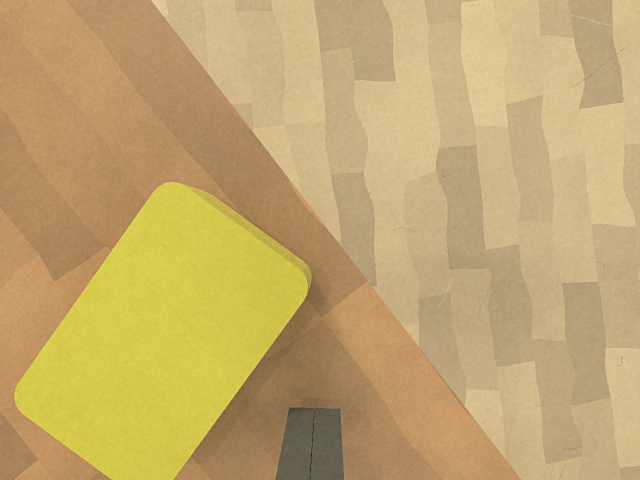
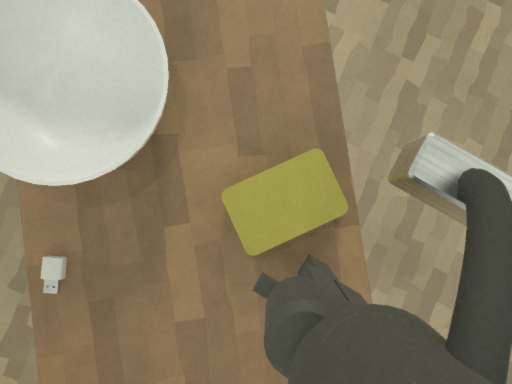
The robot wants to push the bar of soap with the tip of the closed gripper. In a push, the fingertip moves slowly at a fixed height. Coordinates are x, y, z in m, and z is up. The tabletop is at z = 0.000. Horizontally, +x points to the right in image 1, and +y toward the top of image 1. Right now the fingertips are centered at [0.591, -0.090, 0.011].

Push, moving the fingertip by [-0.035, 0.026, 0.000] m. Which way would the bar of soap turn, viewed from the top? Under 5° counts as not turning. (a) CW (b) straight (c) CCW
b

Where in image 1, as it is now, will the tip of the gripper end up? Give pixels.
[217, 358]

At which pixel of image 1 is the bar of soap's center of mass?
[176, 331]
